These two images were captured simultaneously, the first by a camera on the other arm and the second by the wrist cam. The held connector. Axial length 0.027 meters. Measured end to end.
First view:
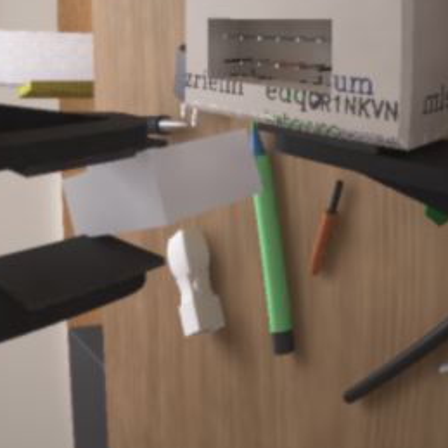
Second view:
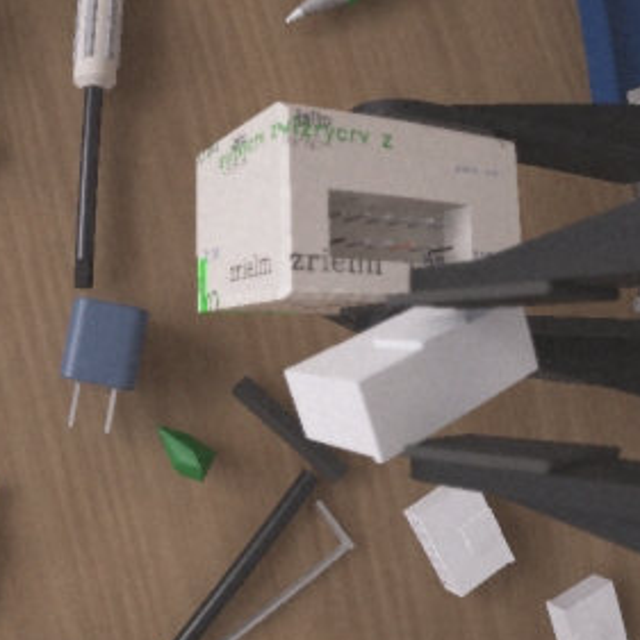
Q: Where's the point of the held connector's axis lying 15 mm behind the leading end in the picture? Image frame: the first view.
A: (152,188)
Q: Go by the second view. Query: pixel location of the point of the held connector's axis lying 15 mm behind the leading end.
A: (415,370)
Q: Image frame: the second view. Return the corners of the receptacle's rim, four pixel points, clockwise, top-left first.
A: (327,188), (469,205), (472,267), (329,258)
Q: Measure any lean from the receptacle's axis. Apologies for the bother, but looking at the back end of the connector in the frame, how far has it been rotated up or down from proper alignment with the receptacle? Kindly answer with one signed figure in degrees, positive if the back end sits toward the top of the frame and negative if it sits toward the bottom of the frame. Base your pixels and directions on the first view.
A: -3°
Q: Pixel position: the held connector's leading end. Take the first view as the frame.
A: (202,175)
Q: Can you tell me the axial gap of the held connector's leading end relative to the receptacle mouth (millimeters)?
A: 6.1 mm
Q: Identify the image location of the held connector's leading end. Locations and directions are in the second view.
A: (371,365)
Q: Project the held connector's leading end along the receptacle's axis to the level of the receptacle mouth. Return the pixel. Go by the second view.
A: (355,365)
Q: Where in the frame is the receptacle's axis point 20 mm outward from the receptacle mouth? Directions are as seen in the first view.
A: (193,56)
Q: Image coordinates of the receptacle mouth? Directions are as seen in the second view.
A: (404,229)
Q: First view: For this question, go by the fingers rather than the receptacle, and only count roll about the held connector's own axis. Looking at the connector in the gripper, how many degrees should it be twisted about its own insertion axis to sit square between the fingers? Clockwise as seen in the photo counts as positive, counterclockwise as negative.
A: 22°
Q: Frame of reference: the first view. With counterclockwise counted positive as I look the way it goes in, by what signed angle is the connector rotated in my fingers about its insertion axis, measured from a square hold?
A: 22°
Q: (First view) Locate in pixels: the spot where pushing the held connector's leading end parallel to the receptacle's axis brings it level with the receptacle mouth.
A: (221,171)
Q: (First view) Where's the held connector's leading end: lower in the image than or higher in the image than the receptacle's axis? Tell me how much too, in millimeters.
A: lower, 26.4 mm
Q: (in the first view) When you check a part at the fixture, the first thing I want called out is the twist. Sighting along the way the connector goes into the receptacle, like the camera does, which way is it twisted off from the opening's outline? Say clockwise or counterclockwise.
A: counterclockwise
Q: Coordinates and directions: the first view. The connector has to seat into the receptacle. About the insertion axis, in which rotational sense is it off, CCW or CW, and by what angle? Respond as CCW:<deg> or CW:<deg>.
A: CCW:22
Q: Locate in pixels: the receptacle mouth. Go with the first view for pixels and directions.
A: (263,52)
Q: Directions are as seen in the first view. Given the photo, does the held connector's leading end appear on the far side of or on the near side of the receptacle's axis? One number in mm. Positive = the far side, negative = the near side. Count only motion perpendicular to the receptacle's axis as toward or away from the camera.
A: 20.1
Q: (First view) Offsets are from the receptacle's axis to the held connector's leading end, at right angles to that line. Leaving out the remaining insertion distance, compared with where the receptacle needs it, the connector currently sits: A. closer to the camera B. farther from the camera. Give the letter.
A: B
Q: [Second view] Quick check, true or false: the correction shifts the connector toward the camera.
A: False
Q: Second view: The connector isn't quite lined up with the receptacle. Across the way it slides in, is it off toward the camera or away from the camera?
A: toward
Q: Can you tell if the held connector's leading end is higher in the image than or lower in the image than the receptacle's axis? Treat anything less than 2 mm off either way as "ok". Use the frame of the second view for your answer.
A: lower
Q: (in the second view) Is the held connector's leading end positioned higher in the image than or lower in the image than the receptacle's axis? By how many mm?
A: lower, 28.2 mm
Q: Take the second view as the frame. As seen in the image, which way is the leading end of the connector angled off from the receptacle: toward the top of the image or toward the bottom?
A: top
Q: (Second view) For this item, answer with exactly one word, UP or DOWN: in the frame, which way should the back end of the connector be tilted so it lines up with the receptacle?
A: UP
